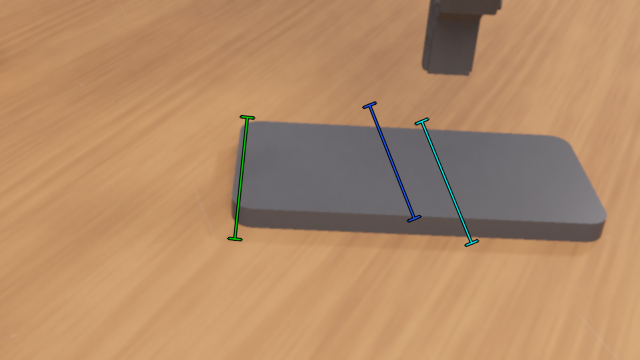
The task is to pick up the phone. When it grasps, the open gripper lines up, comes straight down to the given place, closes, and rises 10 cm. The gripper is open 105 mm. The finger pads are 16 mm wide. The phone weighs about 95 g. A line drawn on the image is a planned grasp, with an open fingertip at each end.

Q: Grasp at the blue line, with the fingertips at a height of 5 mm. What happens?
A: A finger hits the phone on the way in.

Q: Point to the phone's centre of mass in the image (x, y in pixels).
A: (412, 177)
